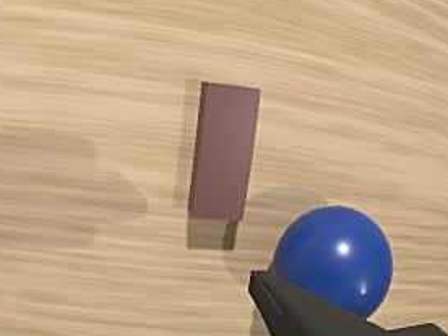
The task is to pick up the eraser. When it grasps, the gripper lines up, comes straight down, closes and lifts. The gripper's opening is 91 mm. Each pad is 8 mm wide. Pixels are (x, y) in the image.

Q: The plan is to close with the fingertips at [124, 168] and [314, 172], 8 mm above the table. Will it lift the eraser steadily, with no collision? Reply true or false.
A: true
